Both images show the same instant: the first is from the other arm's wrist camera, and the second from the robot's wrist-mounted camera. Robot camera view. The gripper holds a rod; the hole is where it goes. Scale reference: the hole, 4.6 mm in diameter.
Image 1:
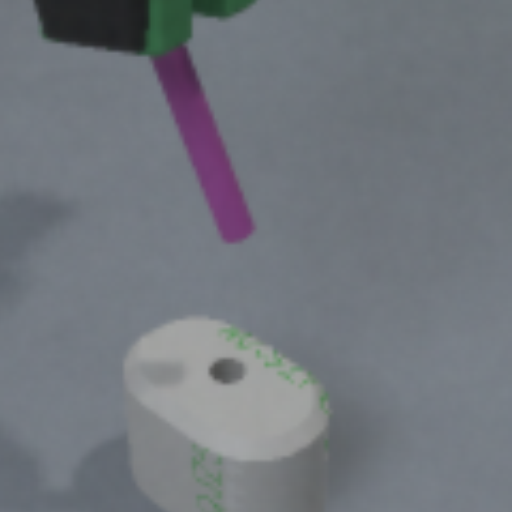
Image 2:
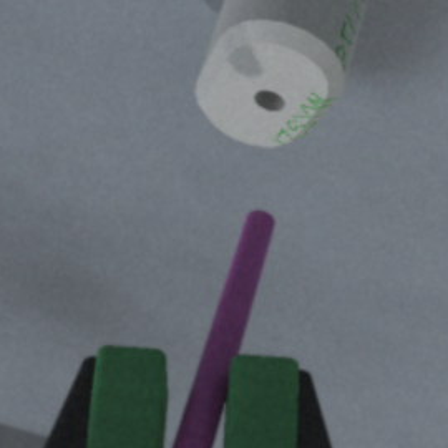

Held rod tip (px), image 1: (239, 234)
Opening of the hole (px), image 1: (227, 370)
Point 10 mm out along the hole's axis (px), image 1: (226, 309)
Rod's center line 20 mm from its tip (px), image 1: (178, 78)
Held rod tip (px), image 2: (260, 220)
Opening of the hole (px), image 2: (269, 101)
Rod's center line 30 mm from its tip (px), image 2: (209, 391)
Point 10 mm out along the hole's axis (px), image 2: (251, 160)
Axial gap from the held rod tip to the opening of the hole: 18.6 mm
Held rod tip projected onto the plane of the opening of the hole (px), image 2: (293, 107)
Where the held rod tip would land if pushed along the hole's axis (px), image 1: (240, 353)
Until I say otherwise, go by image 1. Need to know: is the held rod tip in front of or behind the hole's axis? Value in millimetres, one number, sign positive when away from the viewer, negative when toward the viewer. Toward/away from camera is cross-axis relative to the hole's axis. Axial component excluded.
3.2
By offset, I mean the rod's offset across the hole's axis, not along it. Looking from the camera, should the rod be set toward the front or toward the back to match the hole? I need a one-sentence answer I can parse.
It should be set toward the front.
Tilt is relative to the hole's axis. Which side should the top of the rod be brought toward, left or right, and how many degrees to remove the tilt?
Right, 19°
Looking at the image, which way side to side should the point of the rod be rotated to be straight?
Left
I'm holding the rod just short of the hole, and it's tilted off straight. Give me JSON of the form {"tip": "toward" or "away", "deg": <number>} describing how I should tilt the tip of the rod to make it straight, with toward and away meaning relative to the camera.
{"tip": "away", "deg": 12}
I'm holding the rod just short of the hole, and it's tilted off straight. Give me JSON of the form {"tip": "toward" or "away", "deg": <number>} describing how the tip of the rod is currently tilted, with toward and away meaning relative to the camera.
{"tip": "toward", "deg": 12}
